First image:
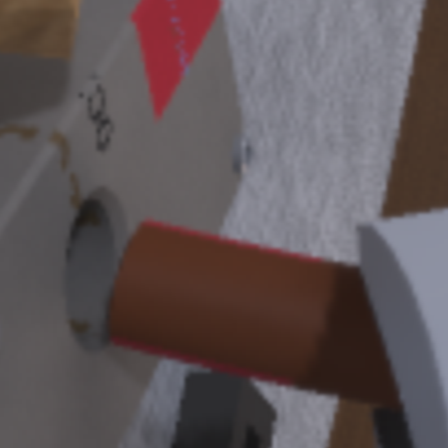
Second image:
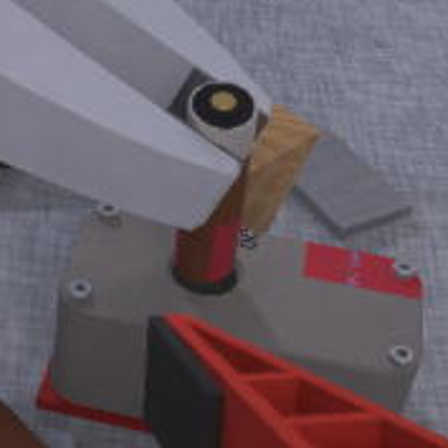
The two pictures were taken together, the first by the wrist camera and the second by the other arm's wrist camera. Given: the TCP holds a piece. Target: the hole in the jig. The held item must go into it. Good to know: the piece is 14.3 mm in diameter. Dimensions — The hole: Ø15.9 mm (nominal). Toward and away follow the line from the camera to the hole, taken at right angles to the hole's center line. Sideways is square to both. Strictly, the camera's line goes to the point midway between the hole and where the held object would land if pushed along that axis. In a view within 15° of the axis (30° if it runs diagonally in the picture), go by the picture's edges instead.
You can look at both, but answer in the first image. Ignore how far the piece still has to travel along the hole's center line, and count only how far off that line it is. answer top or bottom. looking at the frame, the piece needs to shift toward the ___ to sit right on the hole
top
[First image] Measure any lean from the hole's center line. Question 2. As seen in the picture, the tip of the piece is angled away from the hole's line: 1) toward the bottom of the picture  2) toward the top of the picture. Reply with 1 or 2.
2
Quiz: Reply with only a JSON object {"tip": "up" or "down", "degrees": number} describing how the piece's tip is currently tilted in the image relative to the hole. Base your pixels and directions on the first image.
{"tip": "up", "degrees": 11}
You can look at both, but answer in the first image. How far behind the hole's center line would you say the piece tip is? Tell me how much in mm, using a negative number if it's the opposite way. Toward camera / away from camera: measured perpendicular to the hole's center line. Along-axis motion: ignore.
-0.2
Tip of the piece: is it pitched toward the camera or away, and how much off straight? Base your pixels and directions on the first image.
Toward, 7°
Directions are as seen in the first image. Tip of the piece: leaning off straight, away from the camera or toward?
Toward
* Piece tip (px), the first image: [129, 281]
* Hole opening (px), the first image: [99, 270]
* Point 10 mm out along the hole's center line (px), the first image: [186, 275]
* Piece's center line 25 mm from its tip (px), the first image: [357, 333]
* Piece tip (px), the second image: [204, 258]
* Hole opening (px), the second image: [206, 269]
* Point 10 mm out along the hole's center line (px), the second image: [212, 236]
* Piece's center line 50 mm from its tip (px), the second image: [223, 104]
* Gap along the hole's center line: 3.6 mm
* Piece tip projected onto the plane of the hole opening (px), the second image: [202, 270]
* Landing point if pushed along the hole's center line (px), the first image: [98, 279]
